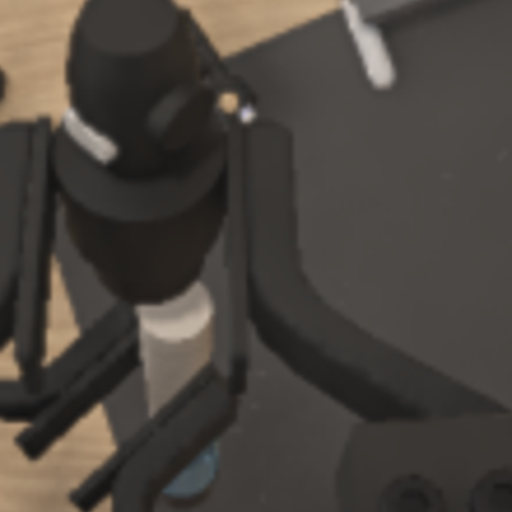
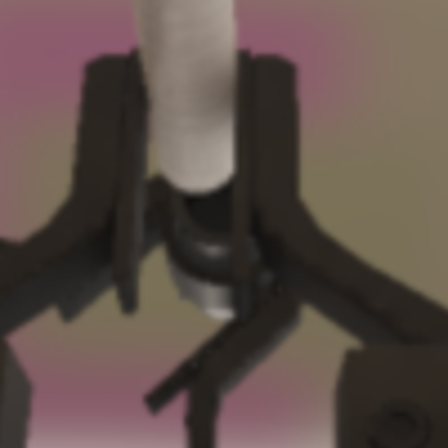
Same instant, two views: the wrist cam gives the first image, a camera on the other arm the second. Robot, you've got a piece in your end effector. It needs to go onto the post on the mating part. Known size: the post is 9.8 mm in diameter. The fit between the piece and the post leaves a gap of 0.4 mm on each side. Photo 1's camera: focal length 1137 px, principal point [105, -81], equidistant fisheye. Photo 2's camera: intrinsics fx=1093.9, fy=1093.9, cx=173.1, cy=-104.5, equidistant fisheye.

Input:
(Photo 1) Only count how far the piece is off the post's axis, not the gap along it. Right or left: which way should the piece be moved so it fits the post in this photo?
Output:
right
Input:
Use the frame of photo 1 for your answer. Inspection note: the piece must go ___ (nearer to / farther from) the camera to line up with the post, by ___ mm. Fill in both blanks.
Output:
Nearer to, 1.4 mm
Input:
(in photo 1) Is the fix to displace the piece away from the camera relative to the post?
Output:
No
